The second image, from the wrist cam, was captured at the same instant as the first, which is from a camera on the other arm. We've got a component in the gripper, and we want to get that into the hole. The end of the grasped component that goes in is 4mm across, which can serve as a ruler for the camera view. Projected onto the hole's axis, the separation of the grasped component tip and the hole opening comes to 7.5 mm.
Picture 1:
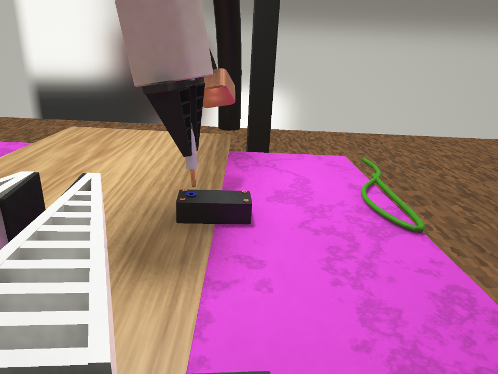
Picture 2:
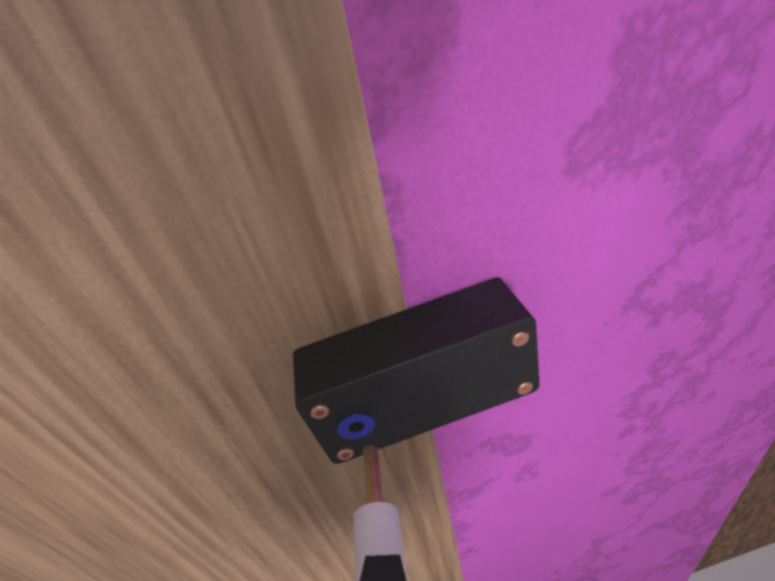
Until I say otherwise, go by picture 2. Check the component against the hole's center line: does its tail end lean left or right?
left

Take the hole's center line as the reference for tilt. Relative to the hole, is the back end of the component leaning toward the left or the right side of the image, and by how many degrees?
Toward the left side, 6 degrees

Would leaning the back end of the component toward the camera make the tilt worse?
Yes
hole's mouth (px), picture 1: [191, 193]
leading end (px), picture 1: [193, 186]
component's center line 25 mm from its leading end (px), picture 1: [191, 160]
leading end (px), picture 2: [370, 448]
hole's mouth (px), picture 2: [356, 427]
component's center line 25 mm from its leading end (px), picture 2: [378, 547]
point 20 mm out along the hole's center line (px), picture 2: [369, 494]
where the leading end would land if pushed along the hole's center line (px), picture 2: [365, 425]
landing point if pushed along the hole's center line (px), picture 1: [193, 194]
